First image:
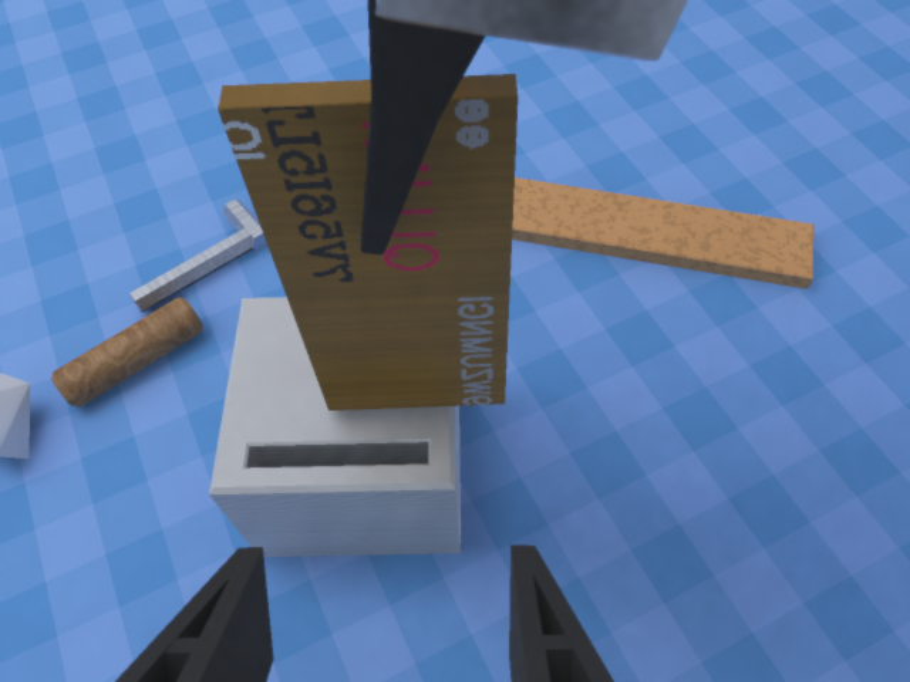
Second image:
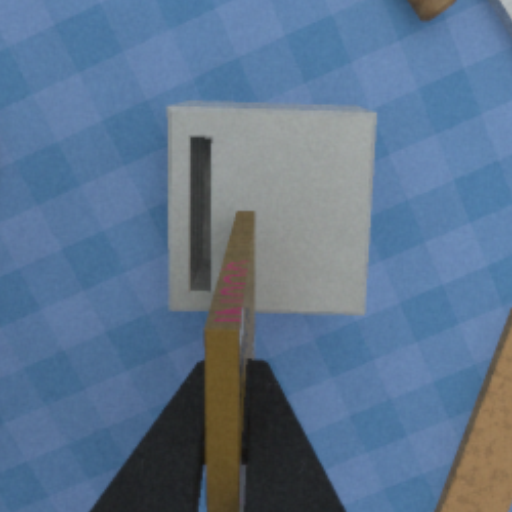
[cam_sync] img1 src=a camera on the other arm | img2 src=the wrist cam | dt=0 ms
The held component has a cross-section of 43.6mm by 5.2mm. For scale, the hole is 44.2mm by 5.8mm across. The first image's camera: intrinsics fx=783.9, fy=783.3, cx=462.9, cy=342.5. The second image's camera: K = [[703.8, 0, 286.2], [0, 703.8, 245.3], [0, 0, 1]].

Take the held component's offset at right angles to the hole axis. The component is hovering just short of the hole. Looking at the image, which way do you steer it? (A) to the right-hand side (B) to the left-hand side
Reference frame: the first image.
B

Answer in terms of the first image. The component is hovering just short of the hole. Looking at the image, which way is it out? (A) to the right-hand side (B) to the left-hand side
A

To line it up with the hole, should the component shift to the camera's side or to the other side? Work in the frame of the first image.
the camera's side

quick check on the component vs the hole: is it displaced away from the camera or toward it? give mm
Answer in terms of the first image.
away from the camera, 7.6 mm
